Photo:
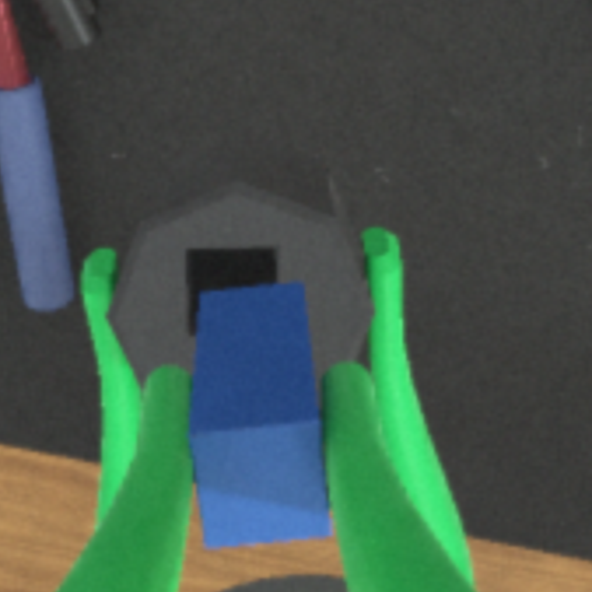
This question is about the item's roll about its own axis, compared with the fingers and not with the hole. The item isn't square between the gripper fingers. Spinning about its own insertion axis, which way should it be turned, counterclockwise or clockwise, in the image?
clockwise

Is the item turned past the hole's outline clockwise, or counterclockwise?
counterclockwise

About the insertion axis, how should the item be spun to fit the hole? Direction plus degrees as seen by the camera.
CW 5°

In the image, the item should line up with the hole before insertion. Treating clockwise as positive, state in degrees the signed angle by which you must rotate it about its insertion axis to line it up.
+5°

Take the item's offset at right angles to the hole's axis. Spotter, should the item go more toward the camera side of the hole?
No

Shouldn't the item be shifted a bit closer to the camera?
No

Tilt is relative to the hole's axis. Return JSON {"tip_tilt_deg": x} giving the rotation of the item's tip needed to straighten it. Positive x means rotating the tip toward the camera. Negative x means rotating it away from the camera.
{"tip_tilt_deg": -4}

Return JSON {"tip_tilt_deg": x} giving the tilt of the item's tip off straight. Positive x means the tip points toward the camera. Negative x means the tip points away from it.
{"tip_tilt_deg": 4}

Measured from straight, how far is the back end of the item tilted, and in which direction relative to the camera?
4°, away from the camera

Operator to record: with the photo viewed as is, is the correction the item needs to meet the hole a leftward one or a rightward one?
Leftward

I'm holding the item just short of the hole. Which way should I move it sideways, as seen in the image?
Left.

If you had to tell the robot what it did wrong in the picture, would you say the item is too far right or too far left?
I'd say it's too far right.
